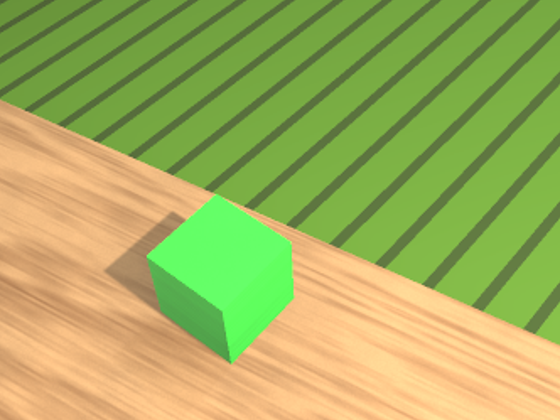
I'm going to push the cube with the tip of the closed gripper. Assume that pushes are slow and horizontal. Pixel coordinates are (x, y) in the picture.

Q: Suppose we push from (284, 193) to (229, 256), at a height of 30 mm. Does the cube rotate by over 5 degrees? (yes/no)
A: no
